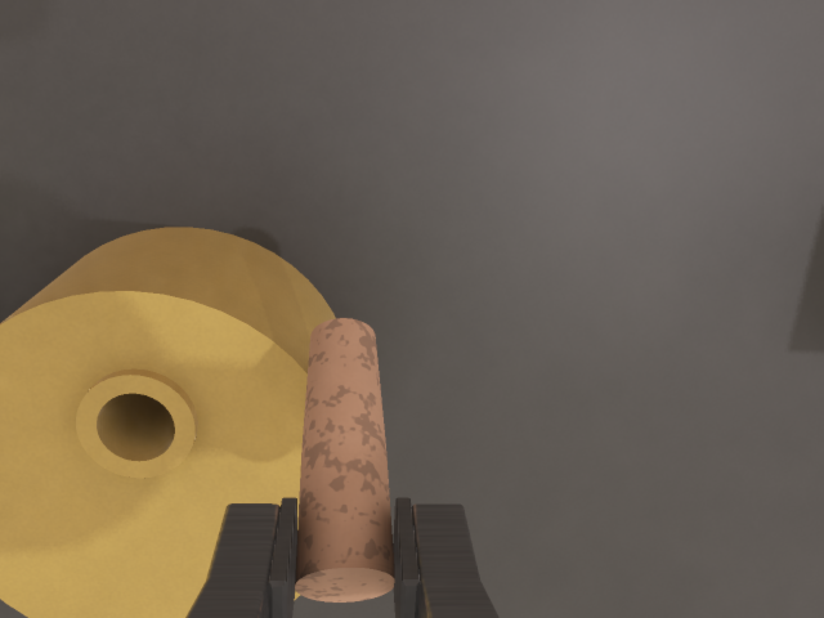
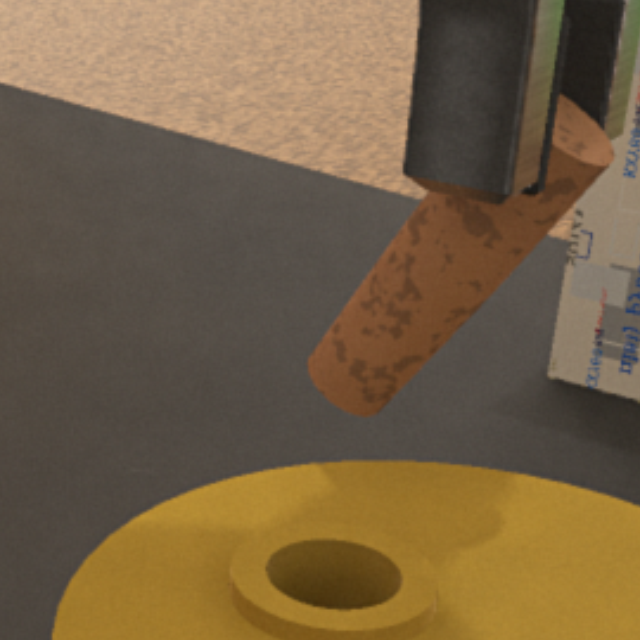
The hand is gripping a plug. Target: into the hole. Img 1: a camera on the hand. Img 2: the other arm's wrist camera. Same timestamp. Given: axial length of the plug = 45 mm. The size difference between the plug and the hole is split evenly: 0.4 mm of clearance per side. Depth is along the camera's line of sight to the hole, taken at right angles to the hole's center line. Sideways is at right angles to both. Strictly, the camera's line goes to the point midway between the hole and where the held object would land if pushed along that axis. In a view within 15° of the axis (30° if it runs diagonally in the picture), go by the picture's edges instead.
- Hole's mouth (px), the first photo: (135, 427)
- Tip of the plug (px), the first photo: (343, 338)
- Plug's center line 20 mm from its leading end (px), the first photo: (344, 434)
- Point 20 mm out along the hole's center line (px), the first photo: (103, 485)
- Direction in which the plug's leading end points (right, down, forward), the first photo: [-0.07, -0.78, 0.62]
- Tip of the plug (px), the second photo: (345, 382)
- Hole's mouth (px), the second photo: (333, 573)
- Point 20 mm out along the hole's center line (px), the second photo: (350, 404)
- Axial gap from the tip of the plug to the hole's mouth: 3.3 mm
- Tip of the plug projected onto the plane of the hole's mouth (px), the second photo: (343, 404)
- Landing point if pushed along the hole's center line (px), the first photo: (343, 331)
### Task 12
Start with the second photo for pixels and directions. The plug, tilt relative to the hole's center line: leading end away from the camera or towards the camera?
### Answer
Away
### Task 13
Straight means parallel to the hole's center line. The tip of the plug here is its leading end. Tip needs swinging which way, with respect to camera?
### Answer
Toward the camera.
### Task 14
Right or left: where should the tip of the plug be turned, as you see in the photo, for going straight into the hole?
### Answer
right
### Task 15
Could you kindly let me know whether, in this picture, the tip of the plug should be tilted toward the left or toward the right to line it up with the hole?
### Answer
The tip should be tilted toward the right.
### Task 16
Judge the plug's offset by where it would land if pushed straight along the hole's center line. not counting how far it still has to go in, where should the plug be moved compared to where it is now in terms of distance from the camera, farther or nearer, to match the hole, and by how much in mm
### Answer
nearer, 44.4 mm
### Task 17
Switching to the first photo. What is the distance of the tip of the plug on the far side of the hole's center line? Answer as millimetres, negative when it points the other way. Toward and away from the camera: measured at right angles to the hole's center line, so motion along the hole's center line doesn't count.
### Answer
-32.1
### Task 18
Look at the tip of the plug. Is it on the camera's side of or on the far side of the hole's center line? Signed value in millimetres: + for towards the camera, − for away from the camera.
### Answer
32.1
